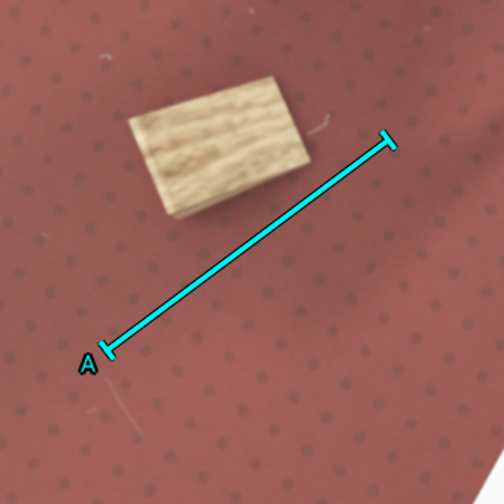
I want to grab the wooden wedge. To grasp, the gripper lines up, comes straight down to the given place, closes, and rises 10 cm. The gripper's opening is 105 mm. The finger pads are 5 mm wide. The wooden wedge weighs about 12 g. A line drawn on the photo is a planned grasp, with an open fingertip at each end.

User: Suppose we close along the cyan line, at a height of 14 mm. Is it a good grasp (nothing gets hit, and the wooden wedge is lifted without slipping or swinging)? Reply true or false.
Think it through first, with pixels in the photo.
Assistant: Open fingertips: (106, 350) and (388, 140)
Way in: clear.
Between the pads: nothing. They close 13 mm to the side of it.
Answer: false
